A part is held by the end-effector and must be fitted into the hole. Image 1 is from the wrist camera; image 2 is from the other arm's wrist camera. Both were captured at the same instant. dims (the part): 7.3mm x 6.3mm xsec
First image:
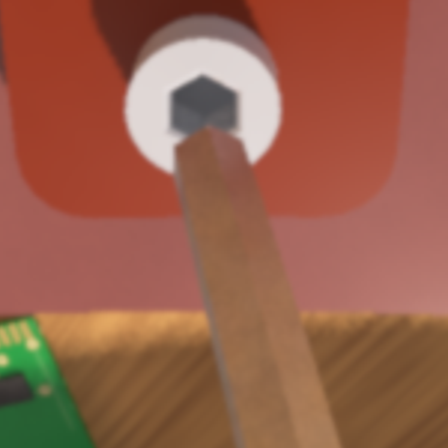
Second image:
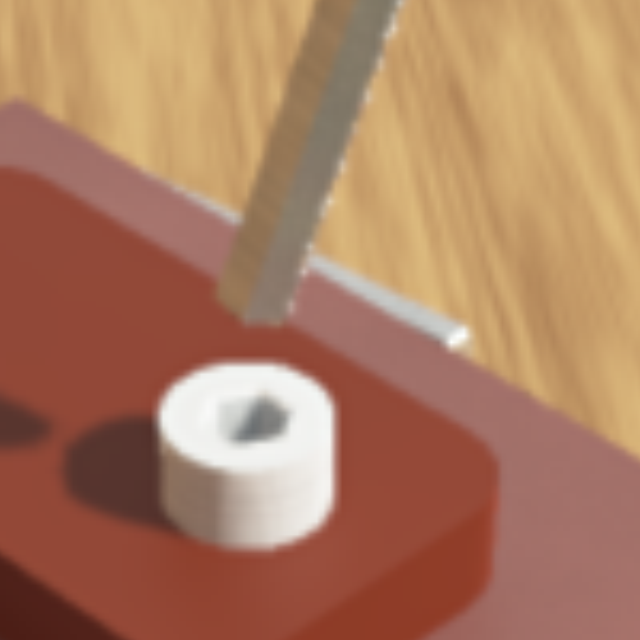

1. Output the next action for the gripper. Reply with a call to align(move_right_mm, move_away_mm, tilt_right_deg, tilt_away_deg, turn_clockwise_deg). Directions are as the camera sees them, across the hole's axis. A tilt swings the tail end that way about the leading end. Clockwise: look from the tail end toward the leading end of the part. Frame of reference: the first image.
align(-0.7, 0.0, -11, -12, 0)

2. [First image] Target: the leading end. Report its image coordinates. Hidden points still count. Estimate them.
[207, 155]

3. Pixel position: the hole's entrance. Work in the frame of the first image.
[202, 110]

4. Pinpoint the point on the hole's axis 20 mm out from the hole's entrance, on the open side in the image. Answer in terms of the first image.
[196, 193]

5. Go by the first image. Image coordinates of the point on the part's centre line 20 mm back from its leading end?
[248, 304]

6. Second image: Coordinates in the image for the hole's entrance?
[247, 415]

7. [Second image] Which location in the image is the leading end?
[252, 303]

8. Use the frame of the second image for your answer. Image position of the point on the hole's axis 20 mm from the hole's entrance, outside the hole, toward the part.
[246, 221]

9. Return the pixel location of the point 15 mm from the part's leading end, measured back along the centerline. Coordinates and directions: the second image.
[303, 158]

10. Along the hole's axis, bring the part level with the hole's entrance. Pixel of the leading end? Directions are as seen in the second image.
[252, 412]

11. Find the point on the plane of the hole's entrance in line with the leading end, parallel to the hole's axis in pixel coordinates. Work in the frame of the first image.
[209, 111]

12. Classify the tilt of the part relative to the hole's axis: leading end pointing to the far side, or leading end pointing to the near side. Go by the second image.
far side

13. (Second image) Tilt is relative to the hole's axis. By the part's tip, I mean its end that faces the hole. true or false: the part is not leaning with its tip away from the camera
false
